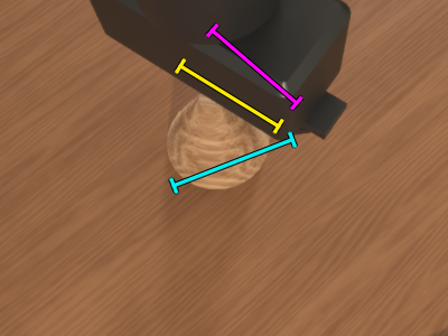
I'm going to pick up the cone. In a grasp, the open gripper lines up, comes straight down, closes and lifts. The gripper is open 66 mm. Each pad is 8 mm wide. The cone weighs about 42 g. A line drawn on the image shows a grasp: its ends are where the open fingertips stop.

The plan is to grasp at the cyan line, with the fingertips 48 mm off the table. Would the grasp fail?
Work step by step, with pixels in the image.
Open fingertips: (173, 185) and (292, 139)
Way in: clear.
Between the pads: nothing. They close 20 mm to the side of it.
Answer: Yes.
